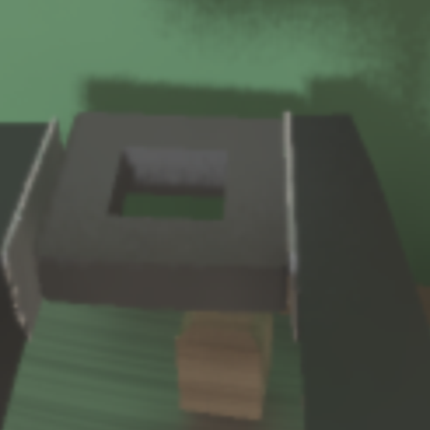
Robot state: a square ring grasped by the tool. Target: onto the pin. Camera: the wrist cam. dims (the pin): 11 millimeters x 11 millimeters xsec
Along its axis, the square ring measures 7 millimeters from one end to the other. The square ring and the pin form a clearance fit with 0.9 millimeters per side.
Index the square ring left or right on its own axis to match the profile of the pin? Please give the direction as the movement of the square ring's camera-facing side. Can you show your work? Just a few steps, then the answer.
Across its leading end, its midline runs from (61, 223) to (285, 233)
Matched to the pin, that would run from (65, 212) to (284, 244)
So it's rolled about 8° right
So: Left

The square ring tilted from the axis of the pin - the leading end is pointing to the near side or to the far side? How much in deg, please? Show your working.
If it were straight, the square ring would be seen about 50° from end-on
It's seen about 48° from end-on
Its rear end leans 50 - 48 = 2° to the near side, so its leading end points to the far side
So: 2° to the far side

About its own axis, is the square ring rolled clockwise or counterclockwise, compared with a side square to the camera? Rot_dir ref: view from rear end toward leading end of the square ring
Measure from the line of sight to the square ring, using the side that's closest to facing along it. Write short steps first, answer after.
Across its leading end, its midline runs from (61, 223) to (285, 233)
Square to the camera, that would run from (60, 231) to (284, 224)
So it's rolled about 7° clockwise
So: Clockwise

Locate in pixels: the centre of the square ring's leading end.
(172, 229)

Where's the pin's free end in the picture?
(225, 309)

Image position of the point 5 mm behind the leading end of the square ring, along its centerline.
(170, 198)

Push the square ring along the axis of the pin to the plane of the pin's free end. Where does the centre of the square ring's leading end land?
(177, 314)
